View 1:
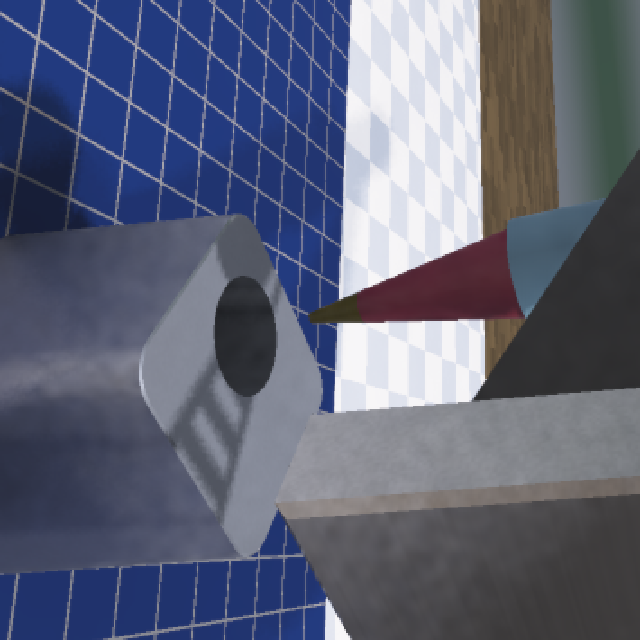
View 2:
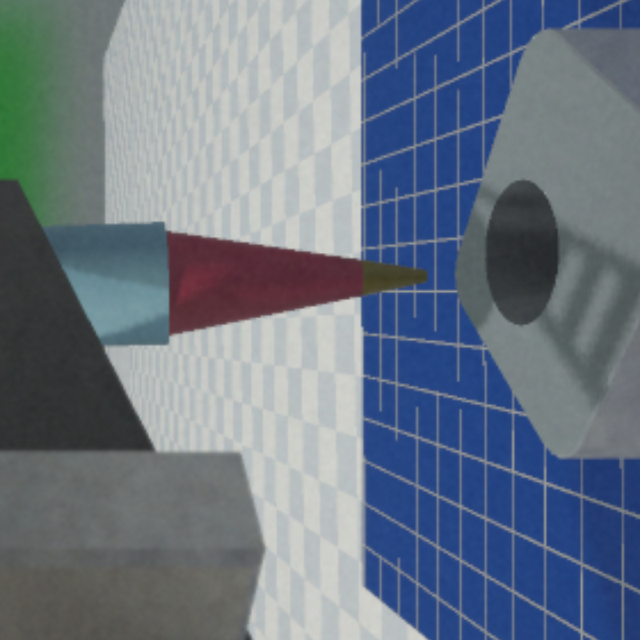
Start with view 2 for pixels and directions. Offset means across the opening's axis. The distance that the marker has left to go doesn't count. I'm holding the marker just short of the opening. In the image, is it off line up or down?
down
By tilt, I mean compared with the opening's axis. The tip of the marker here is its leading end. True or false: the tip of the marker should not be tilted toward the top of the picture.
True
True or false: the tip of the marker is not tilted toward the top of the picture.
False
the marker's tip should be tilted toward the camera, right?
no
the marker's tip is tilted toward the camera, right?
yes
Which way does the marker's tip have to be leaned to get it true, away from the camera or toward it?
Away
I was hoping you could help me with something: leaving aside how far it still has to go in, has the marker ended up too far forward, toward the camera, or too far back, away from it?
back
